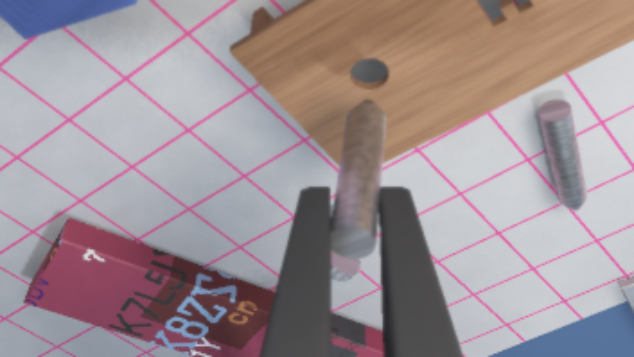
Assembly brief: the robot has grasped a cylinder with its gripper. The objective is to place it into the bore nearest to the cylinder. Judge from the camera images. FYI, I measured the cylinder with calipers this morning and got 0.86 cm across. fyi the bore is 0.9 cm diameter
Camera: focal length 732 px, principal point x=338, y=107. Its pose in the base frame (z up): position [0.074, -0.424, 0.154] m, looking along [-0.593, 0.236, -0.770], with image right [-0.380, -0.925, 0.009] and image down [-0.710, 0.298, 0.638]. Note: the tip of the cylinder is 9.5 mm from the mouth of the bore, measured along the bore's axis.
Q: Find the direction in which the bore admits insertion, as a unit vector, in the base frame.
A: [0.00, 0.00, -1.00]
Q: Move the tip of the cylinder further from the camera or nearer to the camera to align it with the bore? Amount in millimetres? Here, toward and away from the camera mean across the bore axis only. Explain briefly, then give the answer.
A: Tip at x=368, y=105, bore at x=369, y=74
Gap along the axis ≈ 9.5 mm
Pushed straight in, it lands at x=366, y=79
Its miss has a component of 4.7 px further from the camera
Scale that way ≈ 3.45 px/mm
Offset = 4.7 / 3.45 = 1.4 mm
So: 1.4 mm nearer
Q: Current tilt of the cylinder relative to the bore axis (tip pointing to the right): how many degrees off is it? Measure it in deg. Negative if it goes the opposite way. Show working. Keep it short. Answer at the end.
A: Tip at x=368, y=105
30 mm back along its center line: x=356, y=202
If it were straight, that would be at x=374, y=205
The difference has a component of 17.7 px to the left
At about 5.28 px/mm, that's 17.7 / 5.28 = 3.4 mm
Its back end leans asin(3.4 / 30) = 7° that way, so its tip points to the right
So: 7
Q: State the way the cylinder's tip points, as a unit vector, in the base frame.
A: [-0.07, -0.10, -0.99]
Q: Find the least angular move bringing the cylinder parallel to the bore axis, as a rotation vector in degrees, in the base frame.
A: [6, -4, 0]
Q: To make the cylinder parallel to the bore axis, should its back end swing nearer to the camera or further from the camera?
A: Further
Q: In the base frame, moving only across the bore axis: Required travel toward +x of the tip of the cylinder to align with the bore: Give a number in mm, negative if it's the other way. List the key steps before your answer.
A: Move to the right ≈ 0.7 mm, along [-0.31, -0.95, 0.00]
Move further from the camera ≈ -1.4 mm, along [-0.95, 0.31, 0.00]
x: 0.7 × -0.31 + -1.4 × -0.95 = 1.1 mm
So: 1.1
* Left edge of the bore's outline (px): x=350, y=75
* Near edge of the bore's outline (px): x=368, y=58
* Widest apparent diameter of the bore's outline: 39 px
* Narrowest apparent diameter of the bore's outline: 31 px
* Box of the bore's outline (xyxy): [349, 58, 389, 89]
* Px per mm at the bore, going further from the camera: 3.5
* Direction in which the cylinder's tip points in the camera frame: [0.11, -0.61, 0.78]
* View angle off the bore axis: 37 deg
